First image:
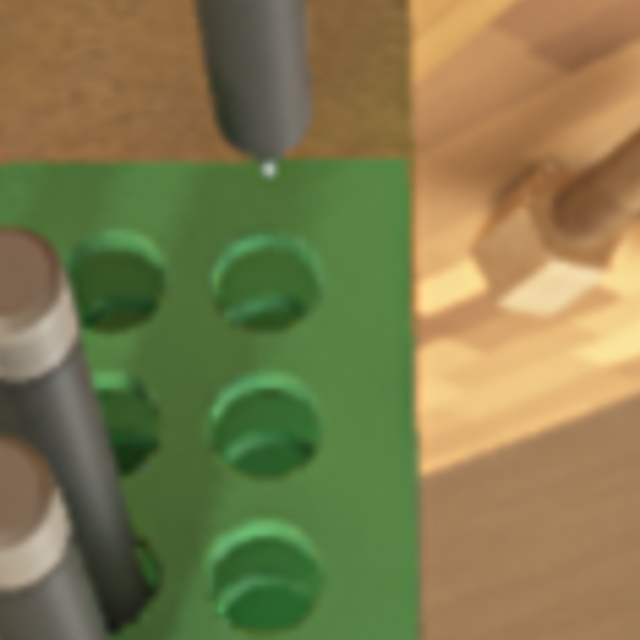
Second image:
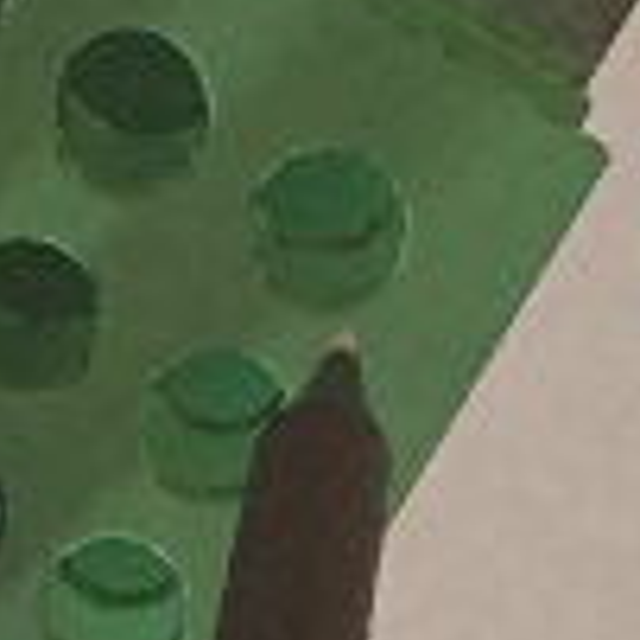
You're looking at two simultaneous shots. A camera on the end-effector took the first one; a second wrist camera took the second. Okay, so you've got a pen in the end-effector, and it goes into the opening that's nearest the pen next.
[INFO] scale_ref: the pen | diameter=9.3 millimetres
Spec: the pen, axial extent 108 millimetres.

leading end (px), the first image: [269, 167]
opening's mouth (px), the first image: [266, 280]
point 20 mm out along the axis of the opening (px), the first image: [259, 199]
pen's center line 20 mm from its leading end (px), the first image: [262, 106]
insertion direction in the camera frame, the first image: [0.03, 0.39, 0.92]
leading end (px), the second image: [346, 336]
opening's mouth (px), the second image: [327, 231]
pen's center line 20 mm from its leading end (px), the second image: [321, 474]
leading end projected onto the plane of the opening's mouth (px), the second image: [341, 237]
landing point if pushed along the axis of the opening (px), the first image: [276, 279]

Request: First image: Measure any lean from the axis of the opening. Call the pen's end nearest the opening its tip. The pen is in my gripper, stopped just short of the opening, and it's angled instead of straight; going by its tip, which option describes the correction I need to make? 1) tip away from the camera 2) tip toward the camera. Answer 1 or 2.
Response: 2

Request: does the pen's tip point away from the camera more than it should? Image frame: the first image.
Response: yes

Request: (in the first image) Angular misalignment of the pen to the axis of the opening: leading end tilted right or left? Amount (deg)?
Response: 1 degree right
